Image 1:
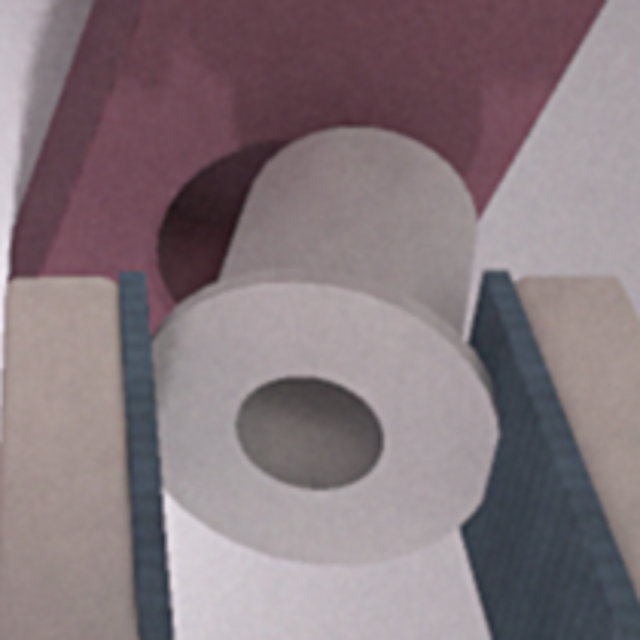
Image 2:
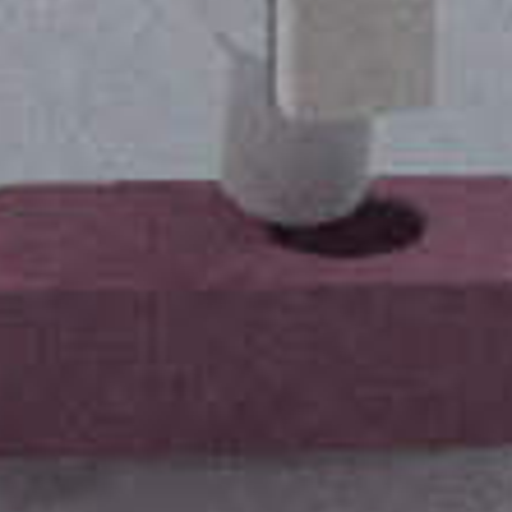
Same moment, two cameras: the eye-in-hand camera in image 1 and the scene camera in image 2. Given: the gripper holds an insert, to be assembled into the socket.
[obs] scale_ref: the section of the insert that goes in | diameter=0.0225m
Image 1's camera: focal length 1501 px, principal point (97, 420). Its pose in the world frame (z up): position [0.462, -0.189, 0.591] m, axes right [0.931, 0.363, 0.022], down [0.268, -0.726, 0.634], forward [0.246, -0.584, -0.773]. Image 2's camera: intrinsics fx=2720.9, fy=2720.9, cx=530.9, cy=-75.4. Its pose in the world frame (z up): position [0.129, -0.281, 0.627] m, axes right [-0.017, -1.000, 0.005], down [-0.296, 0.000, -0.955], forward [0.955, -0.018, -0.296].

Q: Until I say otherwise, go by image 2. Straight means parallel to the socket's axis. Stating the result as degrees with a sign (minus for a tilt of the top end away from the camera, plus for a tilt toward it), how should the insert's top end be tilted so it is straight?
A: -15.1°
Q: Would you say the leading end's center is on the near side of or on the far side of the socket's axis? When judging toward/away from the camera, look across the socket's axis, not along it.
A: Far side
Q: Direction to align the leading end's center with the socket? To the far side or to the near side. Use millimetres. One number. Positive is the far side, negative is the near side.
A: -5
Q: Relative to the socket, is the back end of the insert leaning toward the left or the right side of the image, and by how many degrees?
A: Toward the right side, 6.6 degrees
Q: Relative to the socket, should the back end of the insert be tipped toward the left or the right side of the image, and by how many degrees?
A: Toward the left side, 6.6 degrees
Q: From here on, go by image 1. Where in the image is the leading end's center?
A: (359, 230)
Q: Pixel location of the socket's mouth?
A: (272, 251)
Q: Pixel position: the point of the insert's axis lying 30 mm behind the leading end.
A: (310, 426)
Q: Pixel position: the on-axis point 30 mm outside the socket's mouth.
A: (311, 439)
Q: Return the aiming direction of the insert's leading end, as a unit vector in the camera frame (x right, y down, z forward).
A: [0.26, -0.64, 0.73]
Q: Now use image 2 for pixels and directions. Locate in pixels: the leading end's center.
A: (293, 178)
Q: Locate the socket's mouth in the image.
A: (346, 223)
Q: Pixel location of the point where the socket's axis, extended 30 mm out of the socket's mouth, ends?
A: (342, 37)
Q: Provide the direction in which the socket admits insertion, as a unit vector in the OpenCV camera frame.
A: [0.00, 0.96, 0.30]
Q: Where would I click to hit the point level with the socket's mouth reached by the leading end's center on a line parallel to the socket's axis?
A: (294, 210)
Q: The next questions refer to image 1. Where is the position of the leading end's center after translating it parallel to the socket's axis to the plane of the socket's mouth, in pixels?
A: (350, 201)
